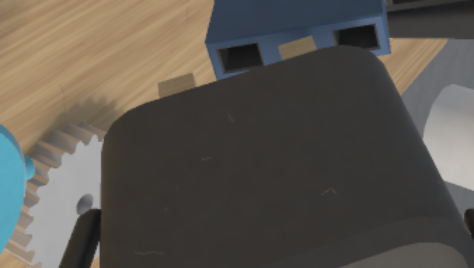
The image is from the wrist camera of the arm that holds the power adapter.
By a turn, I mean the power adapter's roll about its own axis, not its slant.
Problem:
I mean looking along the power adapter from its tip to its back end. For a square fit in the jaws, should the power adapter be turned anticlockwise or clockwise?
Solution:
Anticlockwise
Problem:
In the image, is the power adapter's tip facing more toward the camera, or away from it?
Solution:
Away
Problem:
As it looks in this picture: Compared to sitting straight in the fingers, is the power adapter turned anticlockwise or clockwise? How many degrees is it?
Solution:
Anticlockwise, 11.6°
